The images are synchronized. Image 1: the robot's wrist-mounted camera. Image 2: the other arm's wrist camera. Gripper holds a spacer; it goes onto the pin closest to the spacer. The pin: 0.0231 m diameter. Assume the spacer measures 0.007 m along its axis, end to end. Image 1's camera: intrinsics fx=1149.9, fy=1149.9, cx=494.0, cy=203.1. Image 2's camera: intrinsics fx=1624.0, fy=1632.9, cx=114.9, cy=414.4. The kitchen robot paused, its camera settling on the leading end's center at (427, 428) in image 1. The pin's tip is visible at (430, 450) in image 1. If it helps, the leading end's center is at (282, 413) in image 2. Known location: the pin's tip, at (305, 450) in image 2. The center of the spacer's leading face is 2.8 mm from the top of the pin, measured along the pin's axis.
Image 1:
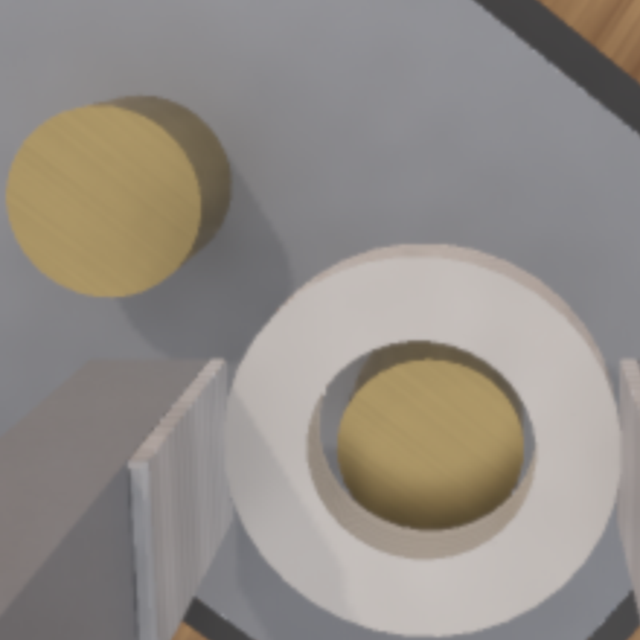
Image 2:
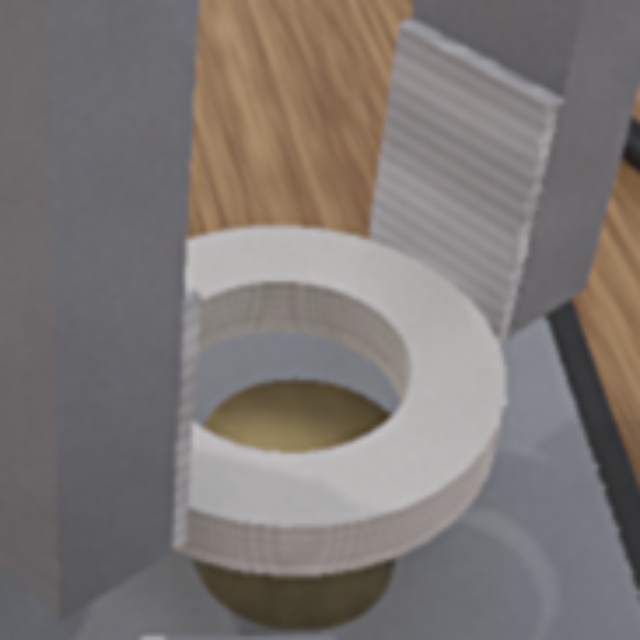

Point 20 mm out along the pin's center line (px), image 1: (419, 521)
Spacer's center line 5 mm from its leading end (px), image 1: (423, 444)
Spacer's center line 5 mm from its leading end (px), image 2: (284, 379)
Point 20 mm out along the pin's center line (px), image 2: (323, 306)
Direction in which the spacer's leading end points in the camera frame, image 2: [0.02, 0.71, 0.71]
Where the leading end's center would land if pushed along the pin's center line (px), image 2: (280, 431)
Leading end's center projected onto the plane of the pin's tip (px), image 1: (429, 420)
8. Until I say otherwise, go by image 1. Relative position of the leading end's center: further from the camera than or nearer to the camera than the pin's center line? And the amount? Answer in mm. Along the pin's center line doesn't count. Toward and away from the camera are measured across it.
Nearer, 4 mm
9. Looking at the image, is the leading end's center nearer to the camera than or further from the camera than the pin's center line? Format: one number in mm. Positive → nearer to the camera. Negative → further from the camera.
4
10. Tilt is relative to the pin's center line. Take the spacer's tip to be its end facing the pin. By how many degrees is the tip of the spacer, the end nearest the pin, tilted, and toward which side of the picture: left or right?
3° to the right
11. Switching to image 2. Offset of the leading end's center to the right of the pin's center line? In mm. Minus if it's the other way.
-3
